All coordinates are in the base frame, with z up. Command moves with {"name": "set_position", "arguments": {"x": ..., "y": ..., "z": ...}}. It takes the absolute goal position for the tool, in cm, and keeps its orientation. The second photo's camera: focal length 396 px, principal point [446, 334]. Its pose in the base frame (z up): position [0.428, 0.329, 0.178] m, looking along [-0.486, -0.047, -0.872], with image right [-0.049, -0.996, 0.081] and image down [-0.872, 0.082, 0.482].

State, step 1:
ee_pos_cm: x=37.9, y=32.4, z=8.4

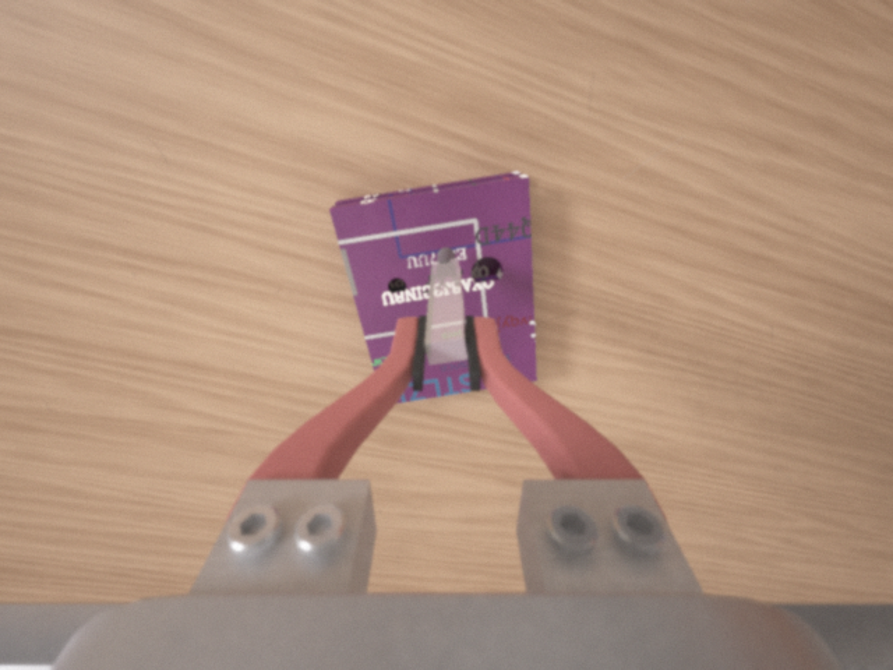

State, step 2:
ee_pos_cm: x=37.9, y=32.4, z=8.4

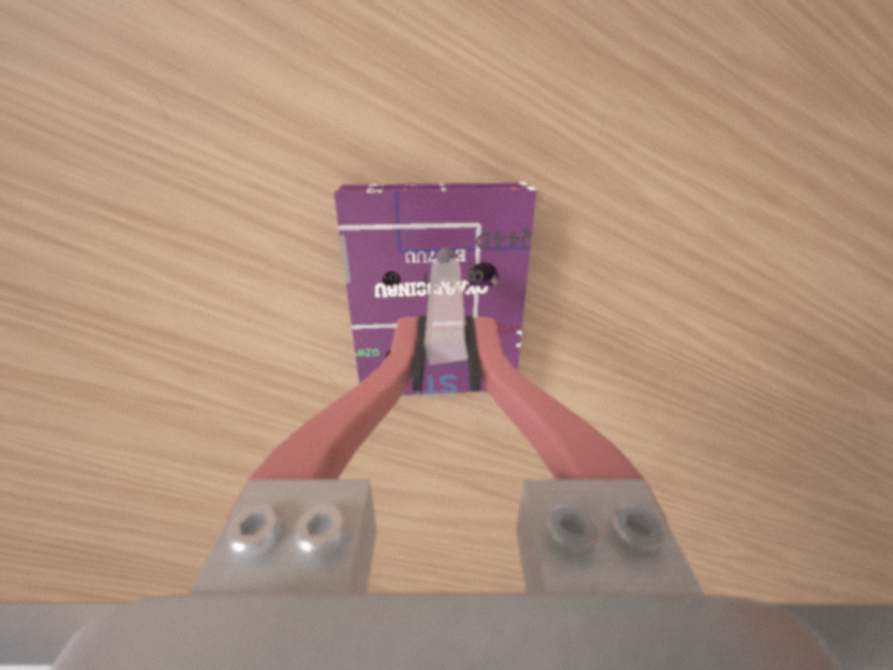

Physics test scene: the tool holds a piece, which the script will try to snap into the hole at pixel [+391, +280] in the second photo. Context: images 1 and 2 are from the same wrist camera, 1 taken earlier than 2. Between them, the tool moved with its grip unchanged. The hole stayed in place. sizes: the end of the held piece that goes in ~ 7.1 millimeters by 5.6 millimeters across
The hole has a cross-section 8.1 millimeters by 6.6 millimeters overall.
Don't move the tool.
{"name": "set_position", "arguments": {"x": 37.9, "y": 32.4, "z": 8.4}}
